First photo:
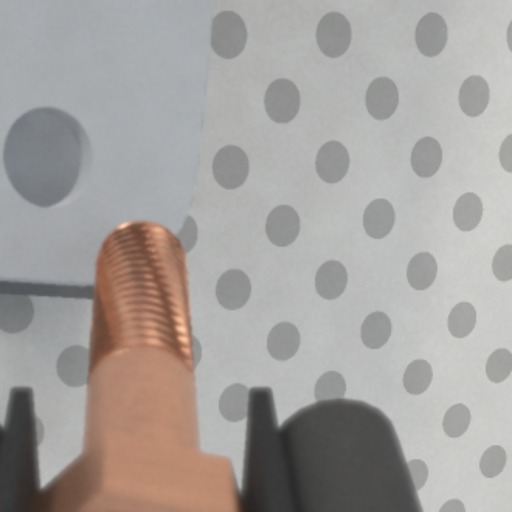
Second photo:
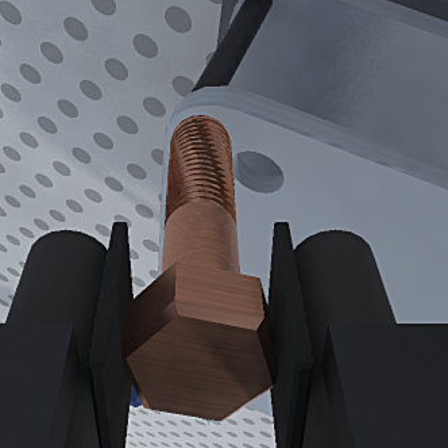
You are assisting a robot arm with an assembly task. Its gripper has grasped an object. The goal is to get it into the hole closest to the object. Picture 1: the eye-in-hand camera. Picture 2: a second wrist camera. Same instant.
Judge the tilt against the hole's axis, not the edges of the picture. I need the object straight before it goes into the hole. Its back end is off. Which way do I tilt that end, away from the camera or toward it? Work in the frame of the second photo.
Away from the camera.

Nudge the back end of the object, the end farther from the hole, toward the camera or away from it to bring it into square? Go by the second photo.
Away from it

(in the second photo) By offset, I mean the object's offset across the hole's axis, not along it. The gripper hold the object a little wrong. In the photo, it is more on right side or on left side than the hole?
Left side

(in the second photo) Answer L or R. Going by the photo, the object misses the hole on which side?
L

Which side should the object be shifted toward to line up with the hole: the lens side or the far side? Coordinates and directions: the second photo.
the far side

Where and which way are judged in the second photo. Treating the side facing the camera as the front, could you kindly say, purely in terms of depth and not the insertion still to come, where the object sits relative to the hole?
In front of it

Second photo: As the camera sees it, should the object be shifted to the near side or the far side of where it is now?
the far side

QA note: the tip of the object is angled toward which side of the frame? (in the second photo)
Left

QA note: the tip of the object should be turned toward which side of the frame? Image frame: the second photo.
Right
